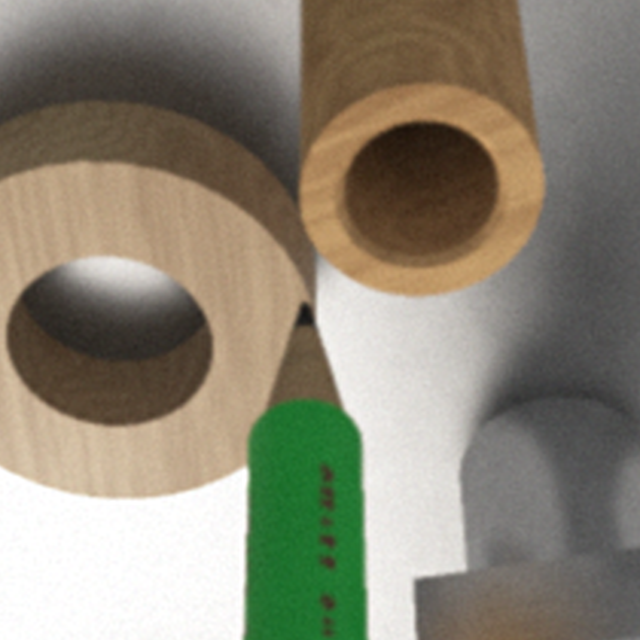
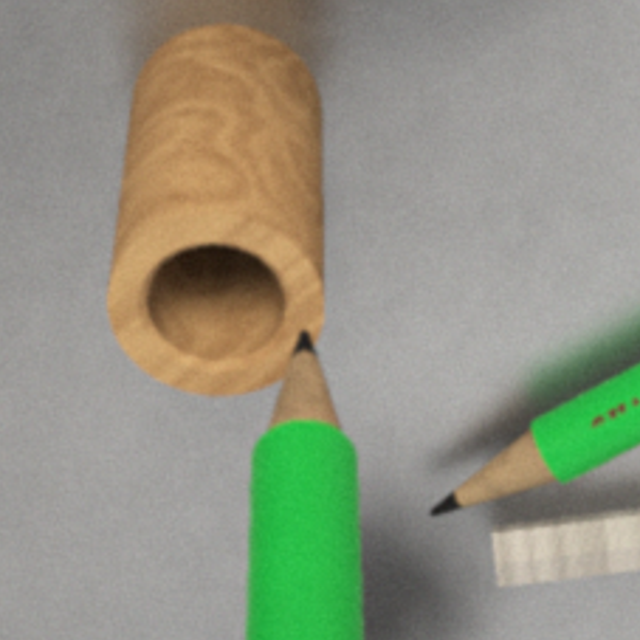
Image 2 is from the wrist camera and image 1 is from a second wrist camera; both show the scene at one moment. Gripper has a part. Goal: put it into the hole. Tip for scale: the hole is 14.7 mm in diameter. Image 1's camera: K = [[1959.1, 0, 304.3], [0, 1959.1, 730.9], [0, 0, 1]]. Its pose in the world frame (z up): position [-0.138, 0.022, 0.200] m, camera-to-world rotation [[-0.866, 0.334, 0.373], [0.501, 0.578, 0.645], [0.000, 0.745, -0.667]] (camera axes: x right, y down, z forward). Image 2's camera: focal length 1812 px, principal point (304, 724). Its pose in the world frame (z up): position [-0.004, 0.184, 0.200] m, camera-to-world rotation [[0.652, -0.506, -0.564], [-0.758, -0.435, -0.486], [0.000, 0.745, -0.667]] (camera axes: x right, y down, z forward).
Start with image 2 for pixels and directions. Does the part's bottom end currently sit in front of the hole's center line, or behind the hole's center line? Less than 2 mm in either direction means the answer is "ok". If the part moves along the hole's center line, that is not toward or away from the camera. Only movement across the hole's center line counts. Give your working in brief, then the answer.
Image 2: leading end at (304, 333), hole at (216, 309)
Image 1: leading end at (305, 306), hole at (421, 195)
Let g be the gap along the axis, d the offset away from image 2's camera, and s the offset to the right in image 2
s ≈ 9.1 mm
In image 2 it looks 1.8 mm out along the axis: 0.58 g + 0.82 d - 0.03 s = 1.8
In image 1 it looks 8.8 mm out along the axis: 0.54 g - 0.74 d - 0.39 s = 8.8
Solving: g = 13.4 mm, d = -6.9 mm
Answer: in front
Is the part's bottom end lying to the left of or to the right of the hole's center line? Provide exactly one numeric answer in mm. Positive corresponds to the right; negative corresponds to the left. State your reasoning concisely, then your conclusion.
Leading end at (304, 333), hole at (216, 309)
Gap along the axis ≈ 13.2 mm
Pushed straight in, it lands at (304, 256)
Its miss has a component of 86.7 px to the right
Scale that way ≈ 9.57 px/mm
Offset = 86.7 / 9.57 = 9.1 mm
Answer: 9.1
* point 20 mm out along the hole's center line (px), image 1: (430, 323)
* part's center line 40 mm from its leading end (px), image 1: (305, 616)
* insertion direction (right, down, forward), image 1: [0.00, -0.74, 0.67]
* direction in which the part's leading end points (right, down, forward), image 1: [0.00, -0.74, 0.67]
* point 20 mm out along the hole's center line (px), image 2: (209, 429)
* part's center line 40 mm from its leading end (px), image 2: (304, 621)
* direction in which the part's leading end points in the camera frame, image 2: [0.00, -0.74, 0.67]
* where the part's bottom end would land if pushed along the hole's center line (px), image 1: (305, 222)
